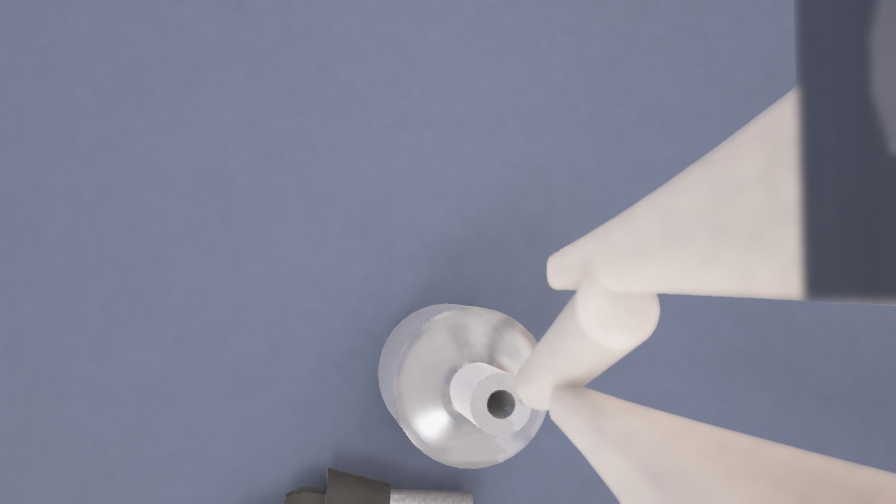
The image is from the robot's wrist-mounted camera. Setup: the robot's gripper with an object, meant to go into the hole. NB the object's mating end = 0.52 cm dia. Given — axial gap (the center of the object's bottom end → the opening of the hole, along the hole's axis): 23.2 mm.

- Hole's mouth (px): (501,404)
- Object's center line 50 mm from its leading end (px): (570,354)

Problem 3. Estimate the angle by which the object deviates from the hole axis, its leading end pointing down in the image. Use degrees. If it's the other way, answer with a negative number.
14

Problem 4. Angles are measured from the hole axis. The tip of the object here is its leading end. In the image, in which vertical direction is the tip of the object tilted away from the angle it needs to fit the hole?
Down
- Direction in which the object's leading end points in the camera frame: [-0.04, 0.27, 0.96]
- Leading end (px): (522,403)
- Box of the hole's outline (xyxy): [486, 389, 515, 419]

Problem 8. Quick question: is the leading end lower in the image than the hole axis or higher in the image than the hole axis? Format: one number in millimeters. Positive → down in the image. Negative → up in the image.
-3.2
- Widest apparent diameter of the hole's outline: 29 px
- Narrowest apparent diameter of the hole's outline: 28 px
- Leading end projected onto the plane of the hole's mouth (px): (494,388)
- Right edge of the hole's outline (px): (515,404)

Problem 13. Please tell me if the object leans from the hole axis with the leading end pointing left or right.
Right
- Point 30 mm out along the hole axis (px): (540,427)
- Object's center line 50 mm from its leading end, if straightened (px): (623,456)
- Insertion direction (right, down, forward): [-0.16, 0.03, 0.99]
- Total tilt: 15 deg
